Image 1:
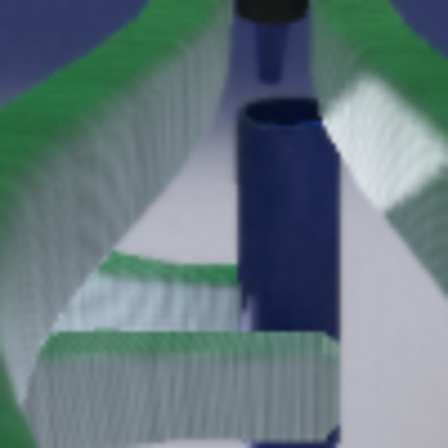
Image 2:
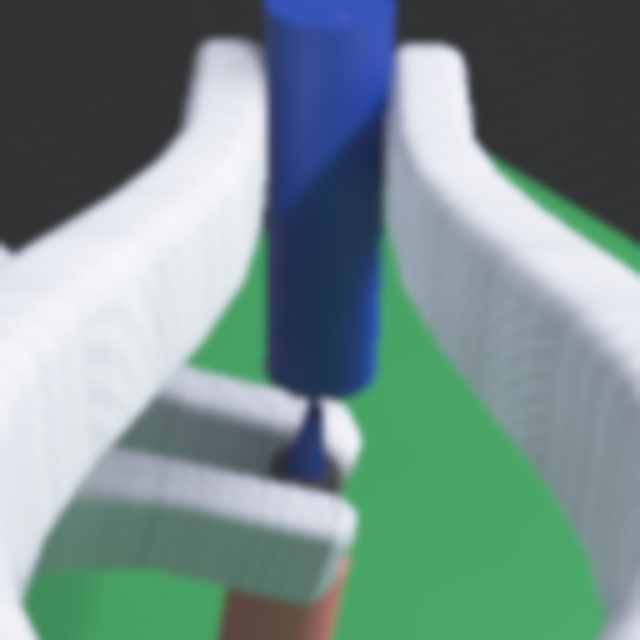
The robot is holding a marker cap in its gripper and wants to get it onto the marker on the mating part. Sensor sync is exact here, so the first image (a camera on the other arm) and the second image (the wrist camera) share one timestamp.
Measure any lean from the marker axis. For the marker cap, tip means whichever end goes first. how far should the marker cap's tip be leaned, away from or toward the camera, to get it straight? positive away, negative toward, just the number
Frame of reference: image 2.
+1.7°
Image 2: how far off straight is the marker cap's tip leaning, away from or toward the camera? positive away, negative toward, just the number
-1.7°
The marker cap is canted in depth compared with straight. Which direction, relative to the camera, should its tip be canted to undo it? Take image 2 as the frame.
Away from the camera
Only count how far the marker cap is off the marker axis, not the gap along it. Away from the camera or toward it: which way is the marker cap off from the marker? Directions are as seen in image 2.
away
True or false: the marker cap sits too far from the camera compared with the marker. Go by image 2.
True
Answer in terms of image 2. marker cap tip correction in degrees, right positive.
-7.1
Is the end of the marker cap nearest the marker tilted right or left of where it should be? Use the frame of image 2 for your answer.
right
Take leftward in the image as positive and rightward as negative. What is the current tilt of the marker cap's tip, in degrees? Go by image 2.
-7.1°
